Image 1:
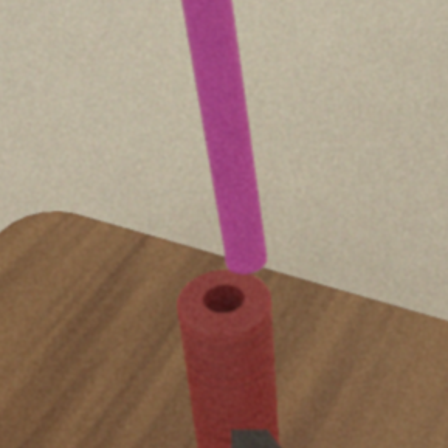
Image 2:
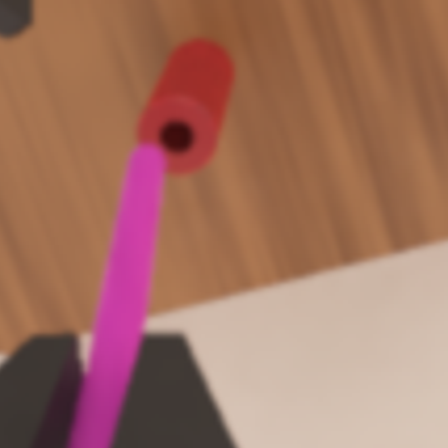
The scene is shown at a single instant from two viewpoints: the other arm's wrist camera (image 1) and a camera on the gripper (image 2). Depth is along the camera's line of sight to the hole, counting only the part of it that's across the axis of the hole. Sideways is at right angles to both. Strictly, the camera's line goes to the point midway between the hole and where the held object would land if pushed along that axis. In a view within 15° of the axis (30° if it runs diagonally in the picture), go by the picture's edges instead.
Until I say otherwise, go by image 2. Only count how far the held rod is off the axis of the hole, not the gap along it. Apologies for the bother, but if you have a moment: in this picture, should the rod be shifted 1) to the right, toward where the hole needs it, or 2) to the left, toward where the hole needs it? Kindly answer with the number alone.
1

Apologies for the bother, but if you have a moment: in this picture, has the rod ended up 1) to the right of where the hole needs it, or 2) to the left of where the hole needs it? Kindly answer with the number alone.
2

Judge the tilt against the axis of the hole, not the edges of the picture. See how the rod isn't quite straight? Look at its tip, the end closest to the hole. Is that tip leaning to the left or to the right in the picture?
Left

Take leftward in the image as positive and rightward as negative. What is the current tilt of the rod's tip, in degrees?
4°

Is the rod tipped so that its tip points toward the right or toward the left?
Its tip points toward the left.

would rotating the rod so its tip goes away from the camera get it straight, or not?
no

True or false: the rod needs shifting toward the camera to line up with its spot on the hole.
True
